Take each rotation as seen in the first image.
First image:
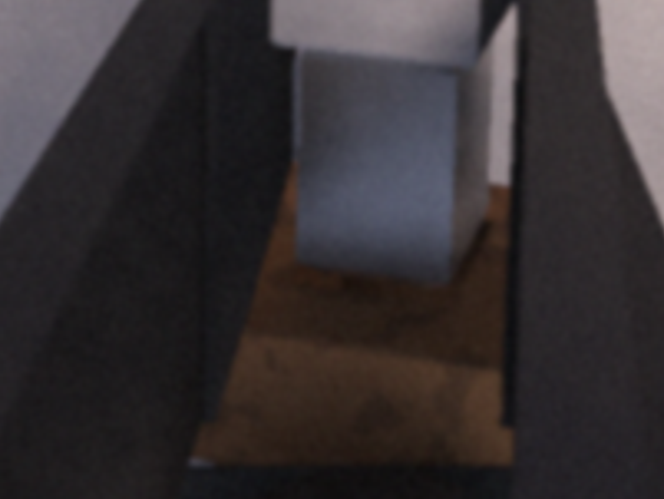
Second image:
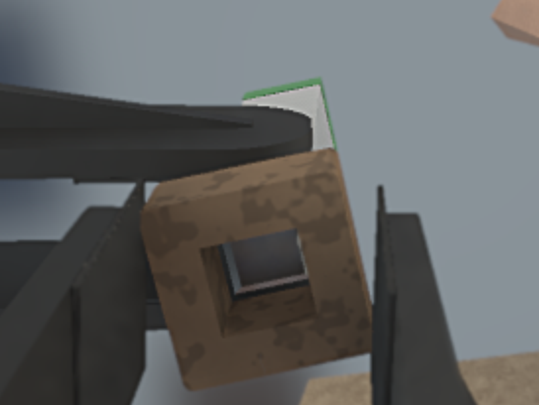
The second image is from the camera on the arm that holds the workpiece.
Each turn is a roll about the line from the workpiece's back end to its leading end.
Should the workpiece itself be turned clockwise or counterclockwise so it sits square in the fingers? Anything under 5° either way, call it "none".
counterclockwise
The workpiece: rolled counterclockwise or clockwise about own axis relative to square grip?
clockwise
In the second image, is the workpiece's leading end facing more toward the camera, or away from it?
away
